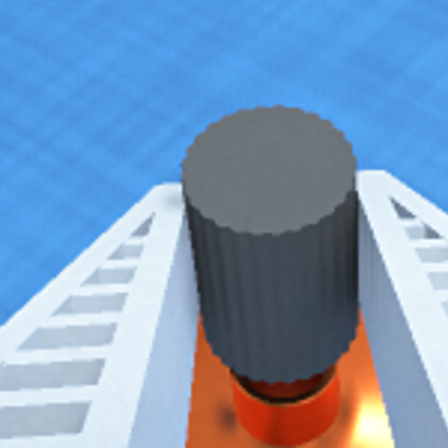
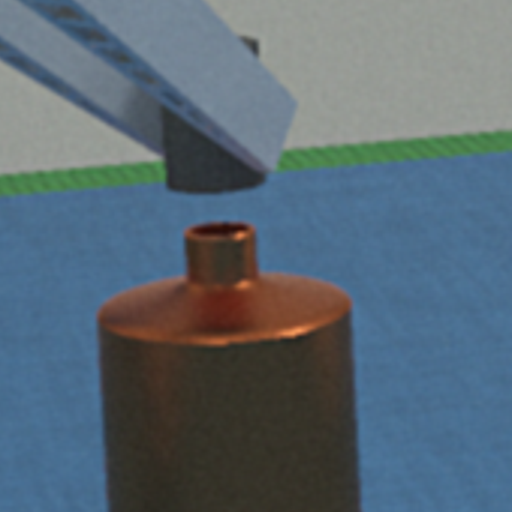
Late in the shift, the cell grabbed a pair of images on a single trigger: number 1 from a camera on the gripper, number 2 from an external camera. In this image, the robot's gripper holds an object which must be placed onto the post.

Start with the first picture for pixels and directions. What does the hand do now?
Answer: It's lined up and straight, so slide it straight on.
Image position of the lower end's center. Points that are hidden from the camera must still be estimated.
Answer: x=281, y=318
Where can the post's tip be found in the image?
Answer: x=284, y=359
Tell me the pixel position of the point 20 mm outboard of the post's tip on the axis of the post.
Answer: x=276, y=255
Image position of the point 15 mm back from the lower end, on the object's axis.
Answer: x=274, y=236
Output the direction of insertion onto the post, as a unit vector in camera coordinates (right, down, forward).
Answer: [0.03, 0.66, 0.75]
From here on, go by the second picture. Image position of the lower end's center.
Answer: x=216, y=183
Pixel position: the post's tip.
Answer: x=219, y=229
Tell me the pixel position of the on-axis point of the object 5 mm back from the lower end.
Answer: x=214, y=156
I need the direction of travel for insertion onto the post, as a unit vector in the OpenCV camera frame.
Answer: [0.05, 0.99, 0.10]
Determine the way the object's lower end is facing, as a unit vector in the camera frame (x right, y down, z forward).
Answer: [0.06, 0.99, 0.09]
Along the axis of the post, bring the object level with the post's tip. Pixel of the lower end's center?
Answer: x=218, y=229
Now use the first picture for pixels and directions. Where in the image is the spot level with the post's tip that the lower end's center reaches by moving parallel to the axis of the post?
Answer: x=284, y=361
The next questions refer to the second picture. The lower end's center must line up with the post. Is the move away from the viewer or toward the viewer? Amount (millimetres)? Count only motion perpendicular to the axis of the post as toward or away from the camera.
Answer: 0.2 mm away
